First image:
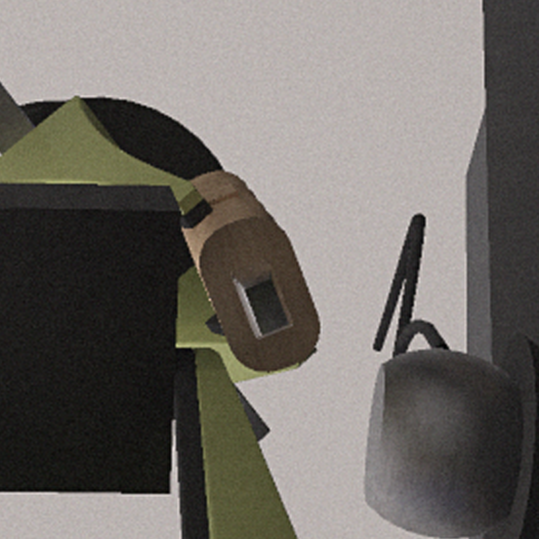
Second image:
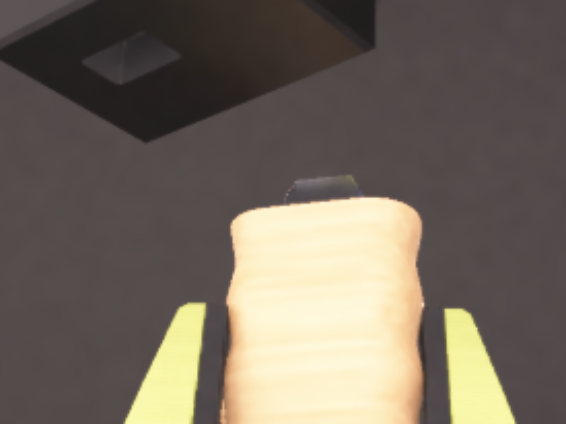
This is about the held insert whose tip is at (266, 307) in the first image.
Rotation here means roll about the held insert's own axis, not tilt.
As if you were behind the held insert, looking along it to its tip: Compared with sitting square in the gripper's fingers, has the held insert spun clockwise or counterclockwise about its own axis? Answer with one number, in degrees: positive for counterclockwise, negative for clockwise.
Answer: 15
